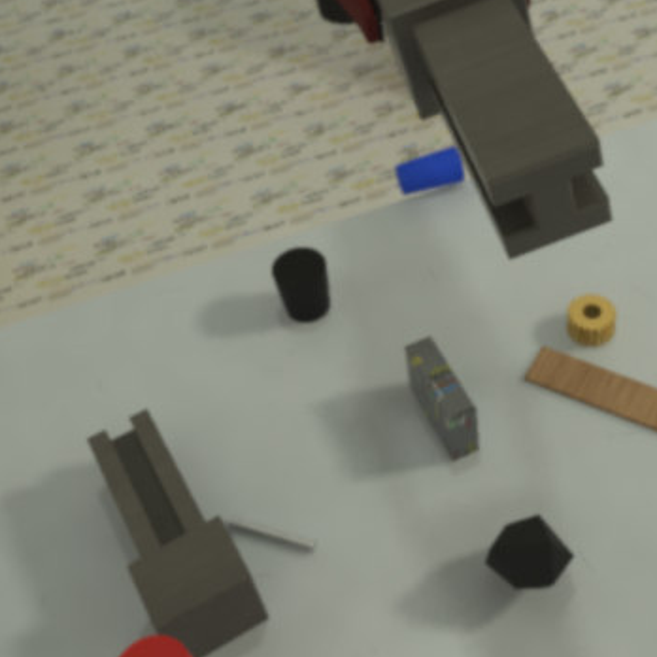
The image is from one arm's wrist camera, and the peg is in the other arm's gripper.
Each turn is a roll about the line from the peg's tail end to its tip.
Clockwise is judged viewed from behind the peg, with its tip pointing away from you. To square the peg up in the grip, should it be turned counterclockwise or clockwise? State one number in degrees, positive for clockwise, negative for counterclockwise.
-10
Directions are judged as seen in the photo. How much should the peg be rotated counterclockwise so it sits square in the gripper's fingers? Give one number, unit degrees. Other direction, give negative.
-10
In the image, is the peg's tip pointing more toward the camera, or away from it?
Toward
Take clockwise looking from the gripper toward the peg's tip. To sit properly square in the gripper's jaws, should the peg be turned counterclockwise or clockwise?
Counterclockwise
